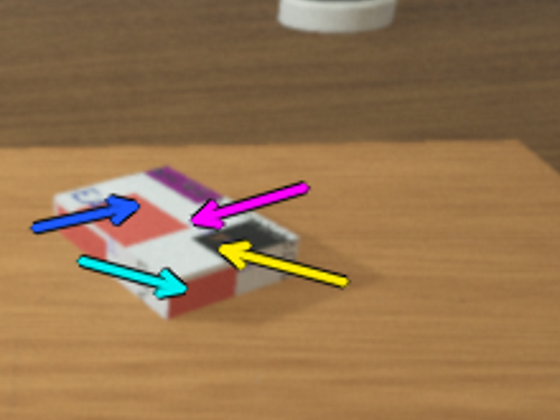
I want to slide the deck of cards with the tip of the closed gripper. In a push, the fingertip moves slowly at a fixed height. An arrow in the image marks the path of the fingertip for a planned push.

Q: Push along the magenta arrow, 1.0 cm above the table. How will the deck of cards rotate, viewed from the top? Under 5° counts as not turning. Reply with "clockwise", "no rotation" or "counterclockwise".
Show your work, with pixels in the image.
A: The push goes from (303, 187) to (196, 220).
In the image, it goes mostly left.
The center of mass is at (167, 233).
The push's line passes through the center of mass.
Pushing left, through the center of mass, slides it with almost no turn.
Answer: no rotation
